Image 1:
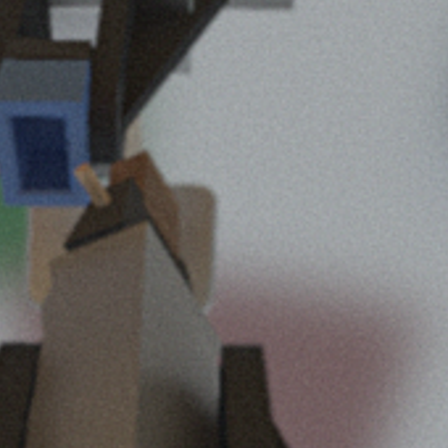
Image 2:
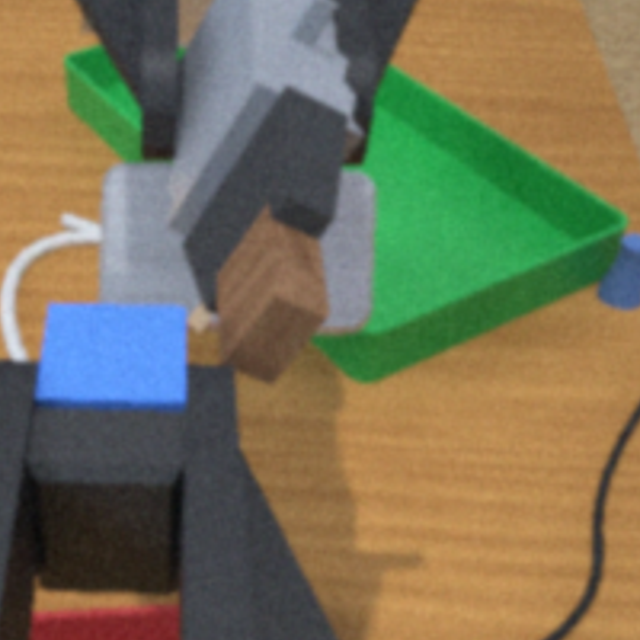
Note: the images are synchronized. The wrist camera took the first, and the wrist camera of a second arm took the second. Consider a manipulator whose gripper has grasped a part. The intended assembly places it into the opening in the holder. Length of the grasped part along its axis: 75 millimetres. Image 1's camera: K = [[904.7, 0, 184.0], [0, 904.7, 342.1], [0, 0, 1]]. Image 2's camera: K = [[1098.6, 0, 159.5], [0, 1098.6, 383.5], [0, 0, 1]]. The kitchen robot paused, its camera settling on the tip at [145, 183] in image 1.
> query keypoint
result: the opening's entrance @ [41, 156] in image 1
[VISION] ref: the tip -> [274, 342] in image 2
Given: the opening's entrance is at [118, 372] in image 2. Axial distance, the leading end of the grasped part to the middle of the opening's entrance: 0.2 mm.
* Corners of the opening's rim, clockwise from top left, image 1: [10, 118], [64, 119], [70, 191], [20, 191]
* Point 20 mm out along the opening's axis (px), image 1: [25, 227]
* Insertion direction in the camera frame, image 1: [0.00, -0.68, 0.73]
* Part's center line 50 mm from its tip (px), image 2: [254, 109]
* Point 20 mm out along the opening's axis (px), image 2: [126, 263]
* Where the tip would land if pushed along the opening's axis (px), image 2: [274, 343]
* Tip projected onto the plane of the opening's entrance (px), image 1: [145, 183]
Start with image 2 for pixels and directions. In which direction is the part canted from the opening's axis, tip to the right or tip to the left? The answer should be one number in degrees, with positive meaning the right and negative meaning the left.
0
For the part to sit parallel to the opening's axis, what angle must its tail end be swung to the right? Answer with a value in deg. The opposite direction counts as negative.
0
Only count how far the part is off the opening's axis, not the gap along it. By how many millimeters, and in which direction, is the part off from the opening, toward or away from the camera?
4.3 mm toward the camera
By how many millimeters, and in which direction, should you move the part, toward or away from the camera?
4.3 mm away from the camera
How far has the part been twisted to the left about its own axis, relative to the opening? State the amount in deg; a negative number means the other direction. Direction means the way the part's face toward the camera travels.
-26
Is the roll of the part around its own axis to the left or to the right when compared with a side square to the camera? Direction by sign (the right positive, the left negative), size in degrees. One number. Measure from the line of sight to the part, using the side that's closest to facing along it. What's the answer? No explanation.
35
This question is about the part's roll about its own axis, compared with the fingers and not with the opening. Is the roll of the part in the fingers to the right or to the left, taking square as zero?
Right
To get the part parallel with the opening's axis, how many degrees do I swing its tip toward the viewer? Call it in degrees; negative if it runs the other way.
0
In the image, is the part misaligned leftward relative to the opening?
No
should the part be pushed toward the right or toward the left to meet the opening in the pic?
toward the left
